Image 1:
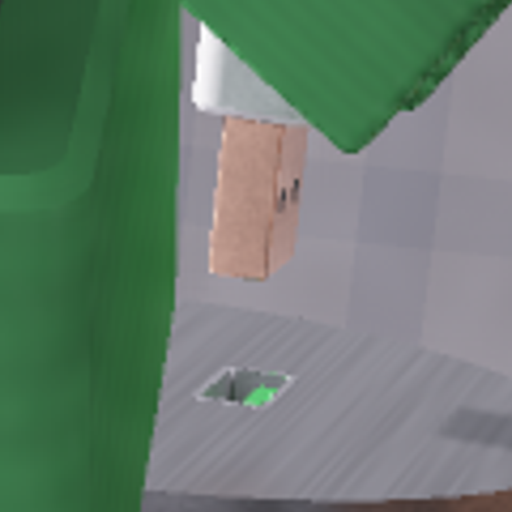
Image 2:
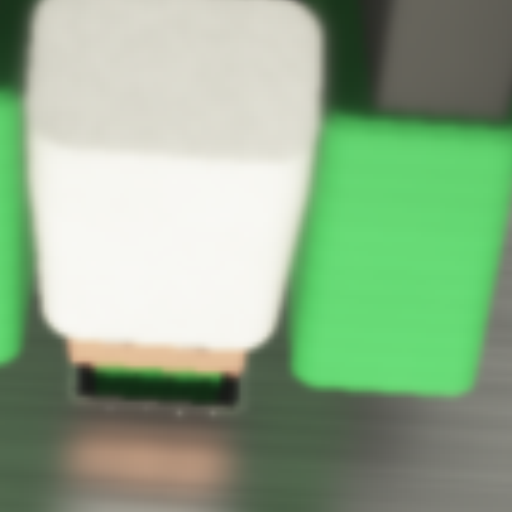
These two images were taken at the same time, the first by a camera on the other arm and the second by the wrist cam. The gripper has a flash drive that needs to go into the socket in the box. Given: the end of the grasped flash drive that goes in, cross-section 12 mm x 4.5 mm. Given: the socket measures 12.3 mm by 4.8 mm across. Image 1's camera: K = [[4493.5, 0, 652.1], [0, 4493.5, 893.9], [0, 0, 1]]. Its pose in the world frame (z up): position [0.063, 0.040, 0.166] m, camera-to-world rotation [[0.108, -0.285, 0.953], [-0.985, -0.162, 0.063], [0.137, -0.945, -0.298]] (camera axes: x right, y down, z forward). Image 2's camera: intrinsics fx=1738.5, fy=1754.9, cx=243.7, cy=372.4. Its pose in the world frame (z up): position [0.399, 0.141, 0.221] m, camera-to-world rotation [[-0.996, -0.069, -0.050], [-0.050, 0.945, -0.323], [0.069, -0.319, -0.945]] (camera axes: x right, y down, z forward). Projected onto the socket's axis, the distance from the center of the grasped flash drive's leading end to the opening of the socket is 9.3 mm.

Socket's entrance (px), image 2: (158, 371)
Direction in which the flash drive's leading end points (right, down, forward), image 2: [-0.07, 0.32, 0.95]
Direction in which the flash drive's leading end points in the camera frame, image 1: [-0.14, 0.94, 0.30]
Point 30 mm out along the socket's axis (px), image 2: (170, 209)
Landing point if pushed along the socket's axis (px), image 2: (155, 380)
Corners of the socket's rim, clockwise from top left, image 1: (199, 396), (231, 368), (291, 377), (261, 406)
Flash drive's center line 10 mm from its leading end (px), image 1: (265, 135)
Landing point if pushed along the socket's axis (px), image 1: (237, 385)
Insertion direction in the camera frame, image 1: [-0.14, 0.94, 0.30]
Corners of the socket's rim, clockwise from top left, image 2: (79, 336), (240, 347), (237, 407), (74, 396)

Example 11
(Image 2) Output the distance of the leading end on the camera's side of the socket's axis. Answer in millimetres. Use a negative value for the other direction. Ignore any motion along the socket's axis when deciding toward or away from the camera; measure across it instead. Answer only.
0.7

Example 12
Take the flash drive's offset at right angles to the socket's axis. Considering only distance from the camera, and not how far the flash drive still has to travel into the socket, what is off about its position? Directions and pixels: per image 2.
It is too close to the camera
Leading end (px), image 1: (251, 265)
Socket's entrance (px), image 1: (246, 386)

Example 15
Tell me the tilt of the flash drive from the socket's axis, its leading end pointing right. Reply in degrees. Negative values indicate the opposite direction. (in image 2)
0
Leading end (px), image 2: (158, 338)
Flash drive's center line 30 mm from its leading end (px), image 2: (170, 150)

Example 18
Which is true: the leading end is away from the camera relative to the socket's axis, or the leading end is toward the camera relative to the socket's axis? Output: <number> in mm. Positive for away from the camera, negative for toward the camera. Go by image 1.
0.3

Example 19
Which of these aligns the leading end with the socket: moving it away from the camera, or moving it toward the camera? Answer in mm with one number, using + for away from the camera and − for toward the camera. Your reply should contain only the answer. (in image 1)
-0.3
